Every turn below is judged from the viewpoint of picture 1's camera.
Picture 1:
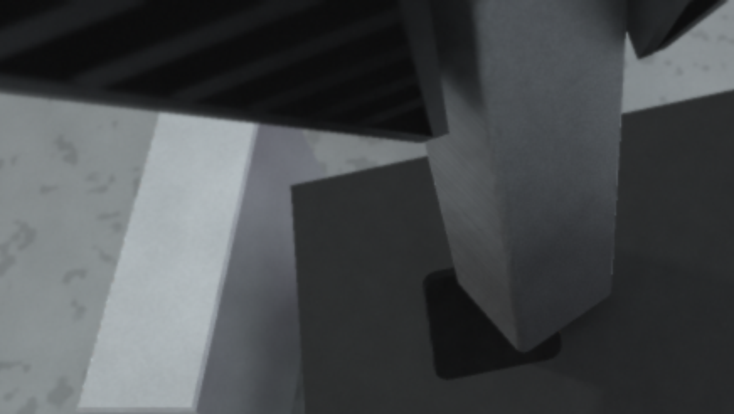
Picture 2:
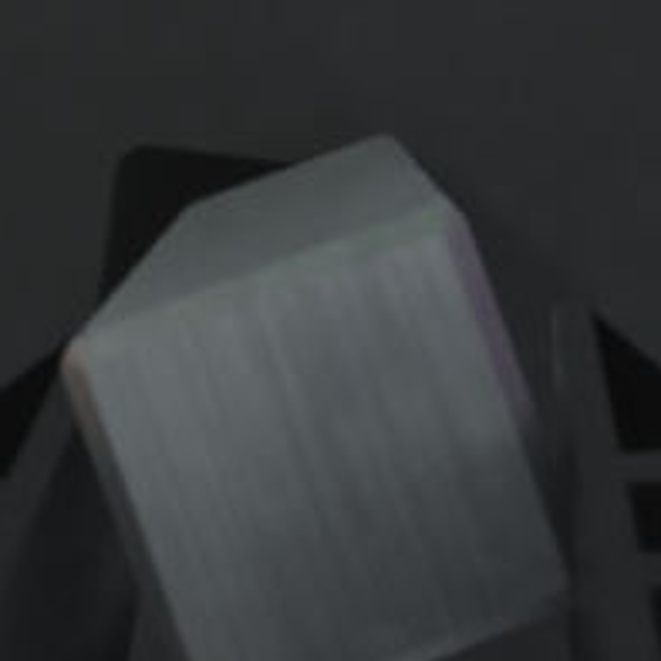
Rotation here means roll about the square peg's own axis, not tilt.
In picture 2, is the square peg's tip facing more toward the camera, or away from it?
Away
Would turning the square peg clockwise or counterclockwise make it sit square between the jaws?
Clockwise
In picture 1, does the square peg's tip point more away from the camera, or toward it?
Away
